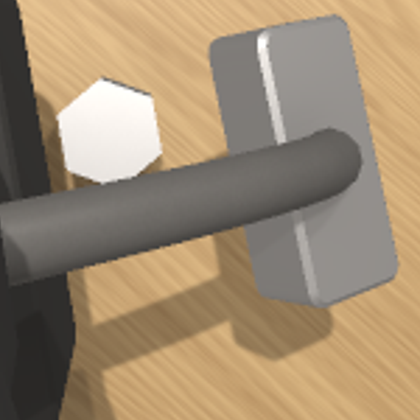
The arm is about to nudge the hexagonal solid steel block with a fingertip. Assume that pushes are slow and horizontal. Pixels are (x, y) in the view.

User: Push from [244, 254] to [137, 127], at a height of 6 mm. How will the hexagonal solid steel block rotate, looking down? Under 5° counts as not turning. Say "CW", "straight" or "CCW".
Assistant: CCW
